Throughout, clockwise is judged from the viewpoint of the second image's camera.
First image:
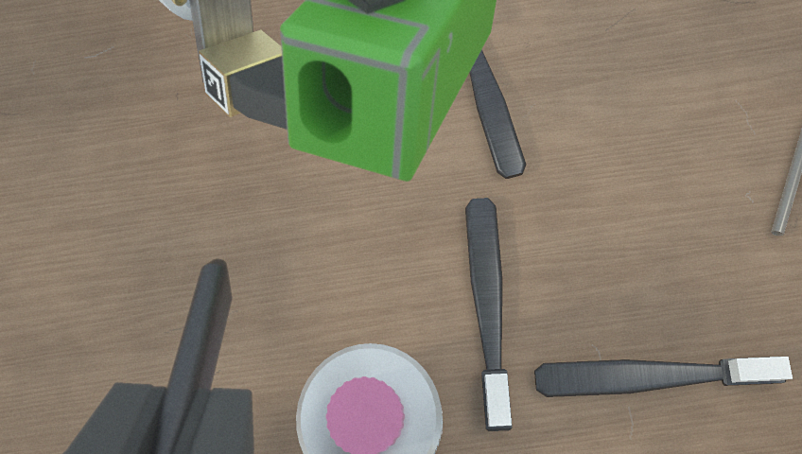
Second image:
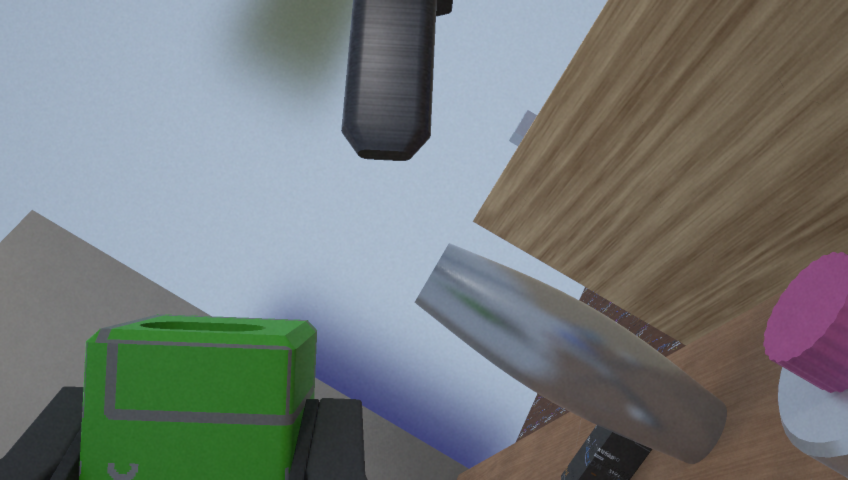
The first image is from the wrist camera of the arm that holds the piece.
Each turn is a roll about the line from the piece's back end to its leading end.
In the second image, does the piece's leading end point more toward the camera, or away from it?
Toward
